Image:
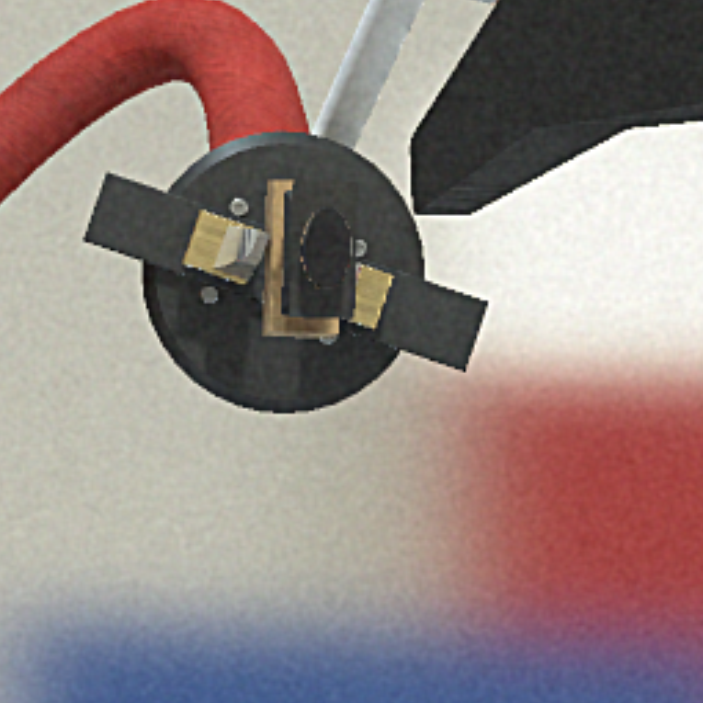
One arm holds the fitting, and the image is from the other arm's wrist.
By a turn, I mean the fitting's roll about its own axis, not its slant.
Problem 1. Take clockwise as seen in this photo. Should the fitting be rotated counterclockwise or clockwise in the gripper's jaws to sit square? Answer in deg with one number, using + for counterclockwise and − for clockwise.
-17

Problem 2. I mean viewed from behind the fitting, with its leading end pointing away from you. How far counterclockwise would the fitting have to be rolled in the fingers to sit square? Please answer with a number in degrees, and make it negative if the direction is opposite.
+17

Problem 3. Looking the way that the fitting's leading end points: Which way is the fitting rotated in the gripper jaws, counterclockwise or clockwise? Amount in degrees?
clockwise, 17 degrees
